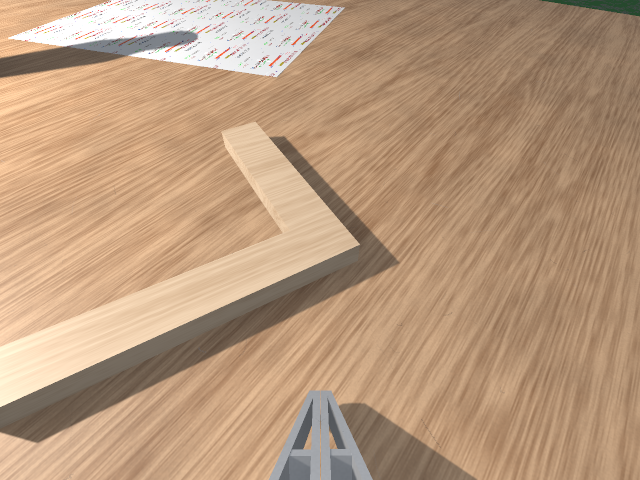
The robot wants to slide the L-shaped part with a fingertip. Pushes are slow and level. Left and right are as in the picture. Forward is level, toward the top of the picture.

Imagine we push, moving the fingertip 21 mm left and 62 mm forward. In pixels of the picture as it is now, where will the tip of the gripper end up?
[273, 251]

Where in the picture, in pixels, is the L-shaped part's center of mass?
[232, 239]

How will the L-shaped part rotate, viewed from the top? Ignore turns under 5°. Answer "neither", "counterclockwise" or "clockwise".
counterclockwise
